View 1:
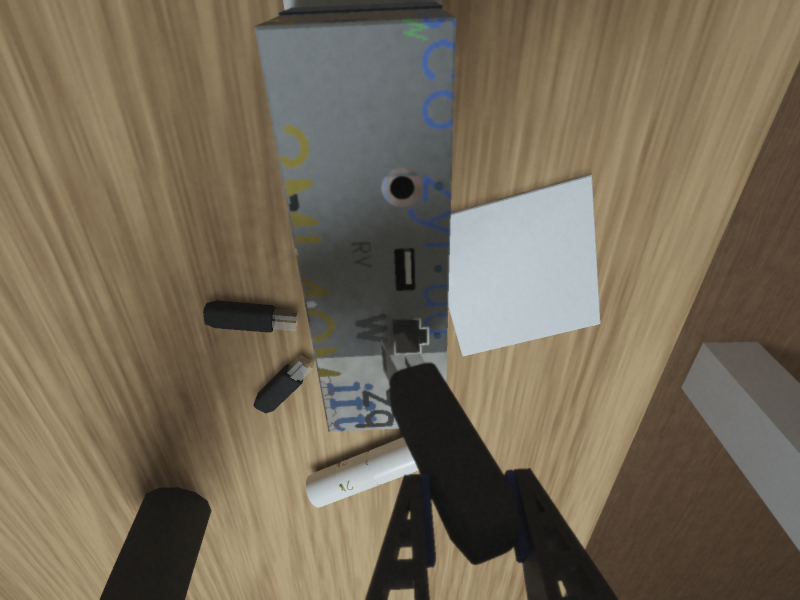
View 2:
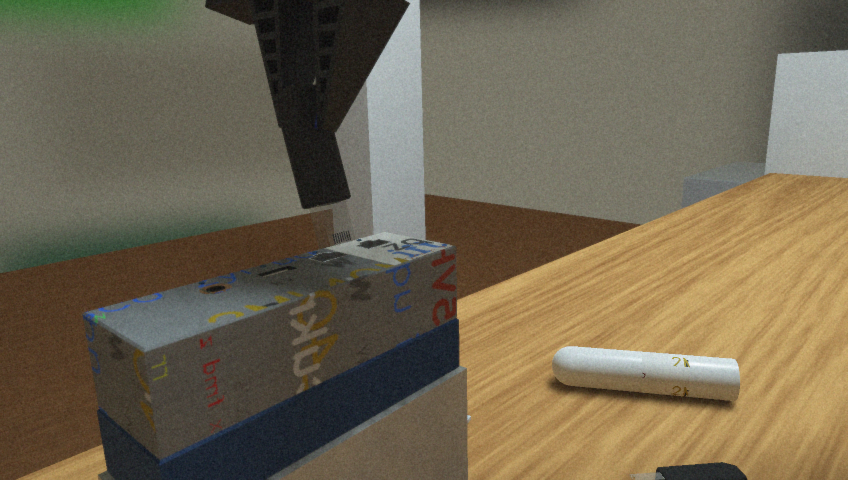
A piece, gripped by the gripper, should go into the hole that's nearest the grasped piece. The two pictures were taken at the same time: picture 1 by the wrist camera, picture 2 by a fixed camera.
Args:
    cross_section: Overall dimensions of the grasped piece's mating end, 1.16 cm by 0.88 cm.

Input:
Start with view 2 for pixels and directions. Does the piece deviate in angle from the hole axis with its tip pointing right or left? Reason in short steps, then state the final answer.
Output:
Tip at [337, 244]
50 mm back along its center line: [302, 107]
If it were straight, that would be at [328, 100]
The difference has a component of 27.5 px left
At about 2.96 px/mm, that's 27.5 / 2.96 = 9.3 mm
Its back end leans asin(9.3 / 50) = 11° that way, so its tip points right
=> right
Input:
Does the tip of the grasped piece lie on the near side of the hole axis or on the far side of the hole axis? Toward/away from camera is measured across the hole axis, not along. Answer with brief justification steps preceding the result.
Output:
View 2: tip at [337, 244], hole at [329, 256]
View 1: tip at [393, 351], hole at [407, 337]
Let g be the gap along the axis, d the offset away from view 2's camera, and s the offset to the right in view 2
s ≈ 3.2 mm
In view 2 it looks 4.0 mm out along the axis: 0.96 g + 0.27 d = 4.0
In view 1 it looks -4.2 mm across the axis (right is positive): 0.76 d - 0.65 s = -4.2
Solving: g = 5.0 mm, d = -2.8 mm
=> near side
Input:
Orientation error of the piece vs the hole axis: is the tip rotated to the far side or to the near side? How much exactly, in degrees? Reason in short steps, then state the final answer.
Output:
If it were straight, the piece would be seen about 76° from end-on
It's seen about 90° from end-on
Its back end leans 90 - 76 = 14° to the far side, so its tip points to the near side
=> 14 degrees to the near side
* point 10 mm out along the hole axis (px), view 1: [409, 360]
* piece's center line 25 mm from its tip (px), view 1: [428, 416]
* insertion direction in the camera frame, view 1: [-0.03, -0.57, 0.82]
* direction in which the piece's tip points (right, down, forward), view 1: [-0.34, -0.53, 0.77]
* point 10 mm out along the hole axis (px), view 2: [327, 229]
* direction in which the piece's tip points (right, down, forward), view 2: [0.25, 0.97, 0.01]
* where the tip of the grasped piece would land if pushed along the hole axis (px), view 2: [338, 258]
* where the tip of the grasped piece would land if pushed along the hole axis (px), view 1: [392, 339]
